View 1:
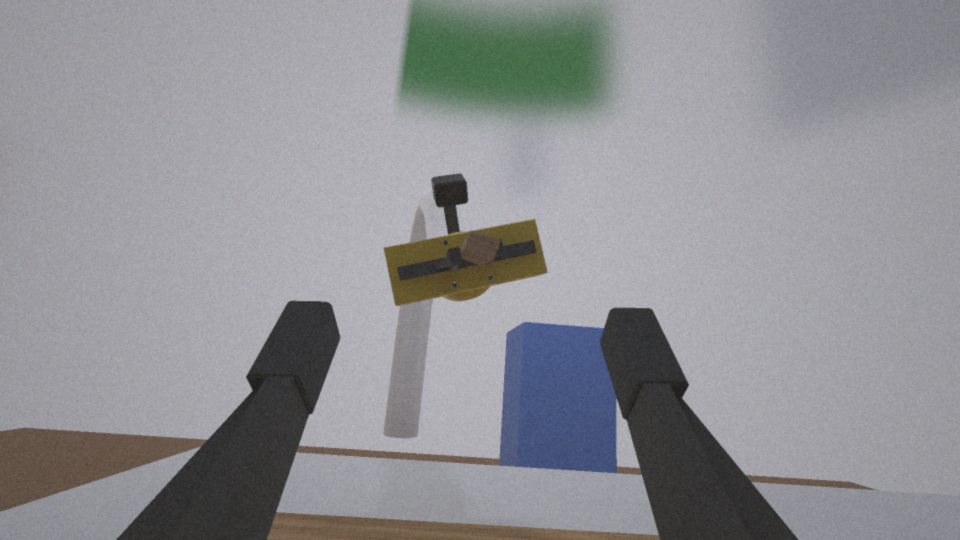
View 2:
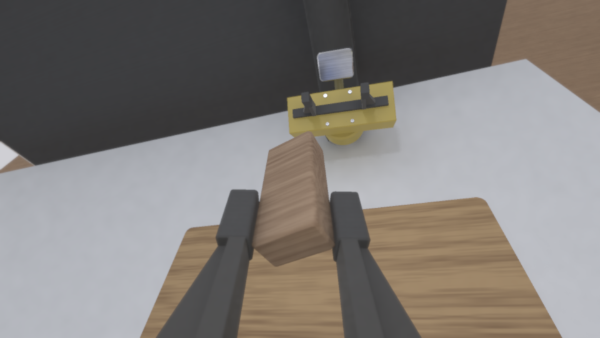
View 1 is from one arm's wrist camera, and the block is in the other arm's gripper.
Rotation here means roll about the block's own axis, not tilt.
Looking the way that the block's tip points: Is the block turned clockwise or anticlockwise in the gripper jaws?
Anticlockwise
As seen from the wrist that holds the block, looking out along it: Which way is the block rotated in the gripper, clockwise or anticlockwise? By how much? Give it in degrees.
31° anticlockwise
